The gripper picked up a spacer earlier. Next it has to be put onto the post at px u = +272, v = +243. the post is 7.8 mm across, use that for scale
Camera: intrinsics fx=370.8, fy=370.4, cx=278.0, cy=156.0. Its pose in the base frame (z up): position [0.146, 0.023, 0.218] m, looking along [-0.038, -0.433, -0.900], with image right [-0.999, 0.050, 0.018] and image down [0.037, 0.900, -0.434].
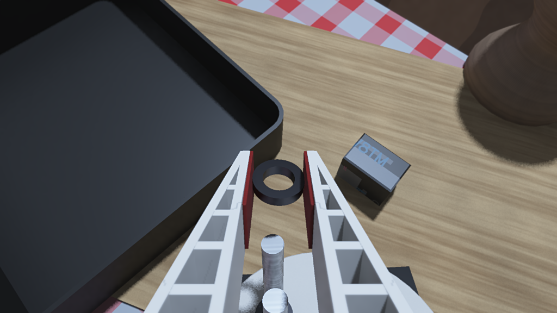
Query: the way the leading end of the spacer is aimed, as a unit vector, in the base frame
[0.06, 0.33, -0.94]
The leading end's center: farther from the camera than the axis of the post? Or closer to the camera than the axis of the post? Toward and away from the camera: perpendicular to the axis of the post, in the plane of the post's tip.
Farther
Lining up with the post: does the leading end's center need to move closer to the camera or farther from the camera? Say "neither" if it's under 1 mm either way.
Closer
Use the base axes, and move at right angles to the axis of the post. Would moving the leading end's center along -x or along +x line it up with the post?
+x
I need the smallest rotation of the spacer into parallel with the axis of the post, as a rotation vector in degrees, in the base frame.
[0, 3, 1]
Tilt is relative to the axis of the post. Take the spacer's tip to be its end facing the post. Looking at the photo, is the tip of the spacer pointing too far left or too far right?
It's pointing too far left.
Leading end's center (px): [278, 186]
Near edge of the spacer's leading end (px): [278, 206]
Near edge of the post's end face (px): [272, 254]
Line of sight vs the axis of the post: 32.4°
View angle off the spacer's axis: 41.1°
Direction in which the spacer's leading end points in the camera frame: [-0.06, 0.71, 0.70]
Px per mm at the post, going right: 2.9
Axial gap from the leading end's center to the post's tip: 16.5 mm
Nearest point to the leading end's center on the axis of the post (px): [272, 214]
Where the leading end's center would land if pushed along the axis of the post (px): [278, 216]
